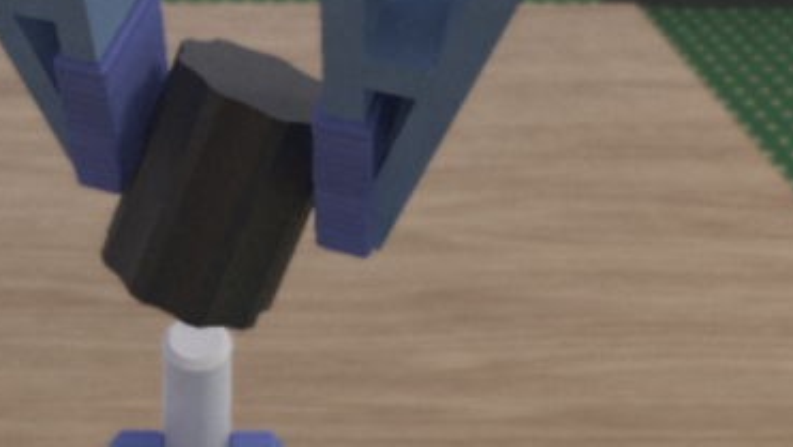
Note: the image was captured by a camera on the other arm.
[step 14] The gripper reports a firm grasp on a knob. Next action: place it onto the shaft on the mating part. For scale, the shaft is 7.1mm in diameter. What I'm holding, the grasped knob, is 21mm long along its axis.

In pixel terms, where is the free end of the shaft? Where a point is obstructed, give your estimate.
(196, 338)
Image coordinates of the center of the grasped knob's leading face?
(183, 276)
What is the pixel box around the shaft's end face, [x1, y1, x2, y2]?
[169, 317, 223, 359]
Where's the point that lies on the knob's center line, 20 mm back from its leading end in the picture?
(261, 88)
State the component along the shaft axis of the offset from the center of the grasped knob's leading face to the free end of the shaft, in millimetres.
12.2 mm
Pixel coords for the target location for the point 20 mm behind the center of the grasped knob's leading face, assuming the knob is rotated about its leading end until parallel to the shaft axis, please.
(183, 102)
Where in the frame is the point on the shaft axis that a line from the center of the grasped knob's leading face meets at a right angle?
(196, 246)
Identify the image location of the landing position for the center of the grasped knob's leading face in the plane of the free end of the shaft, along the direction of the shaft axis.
(184, 369)
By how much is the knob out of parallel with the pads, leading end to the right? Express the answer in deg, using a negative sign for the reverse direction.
-14
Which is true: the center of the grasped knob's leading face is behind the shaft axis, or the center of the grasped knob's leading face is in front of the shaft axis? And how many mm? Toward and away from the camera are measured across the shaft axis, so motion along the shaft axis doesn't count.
In front, 4.1 mm
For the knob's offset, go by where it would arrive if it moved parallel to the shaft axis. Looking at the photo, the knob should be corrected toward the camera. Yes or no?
No
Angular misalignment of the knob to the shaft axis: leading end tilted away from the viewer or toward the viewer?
Toward
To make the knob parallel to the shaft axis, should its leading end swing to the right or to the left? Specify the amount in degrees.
Right, 21°
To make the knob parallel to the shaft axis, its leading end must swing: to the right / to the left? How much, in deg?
Right, 21°
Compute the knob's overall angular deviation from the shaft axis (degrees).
25°
